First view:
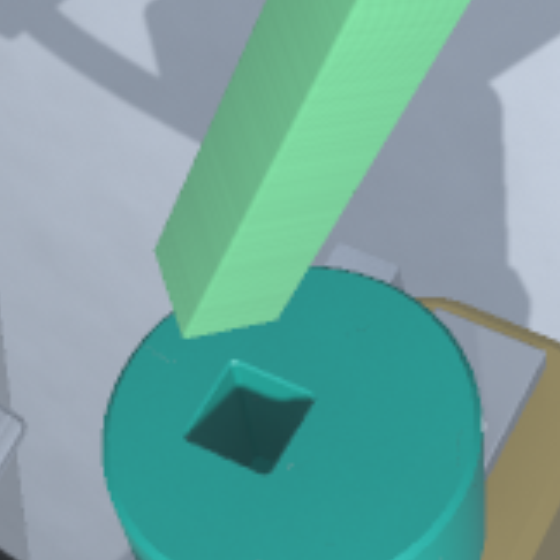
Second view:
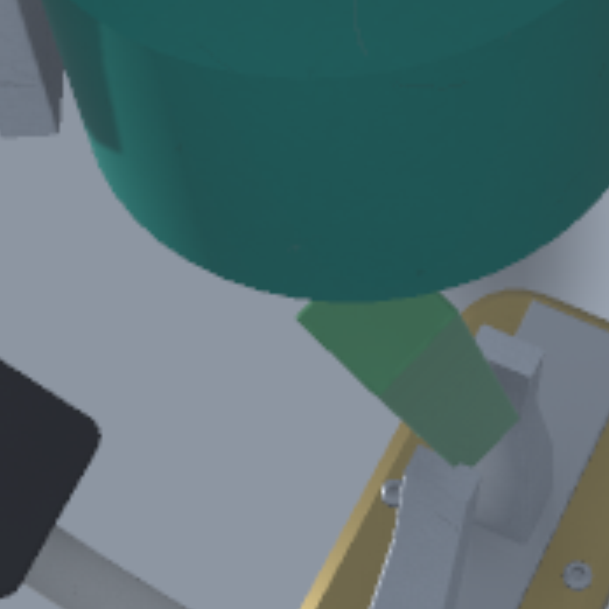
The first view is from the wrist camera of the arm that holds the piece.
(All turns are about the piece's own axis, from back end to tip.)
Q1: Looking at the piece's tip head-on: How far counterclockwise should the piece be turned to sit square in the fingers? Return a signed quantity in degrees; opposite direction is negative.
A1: 20
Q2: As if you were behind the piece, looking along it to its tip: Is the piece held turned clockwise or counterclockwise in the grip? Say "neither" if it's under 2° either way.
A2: Counterclockwise
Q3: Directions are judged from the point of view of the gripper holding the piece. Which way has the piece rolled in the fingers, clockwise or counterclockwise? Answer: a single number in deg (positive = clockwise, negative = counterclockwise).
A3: -20
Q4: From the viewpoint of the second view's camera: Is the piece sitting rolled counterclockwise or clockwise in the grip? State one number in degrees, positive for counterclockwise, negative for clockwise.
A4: -20
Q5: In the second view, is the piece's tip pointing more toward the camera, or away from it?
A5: Toward
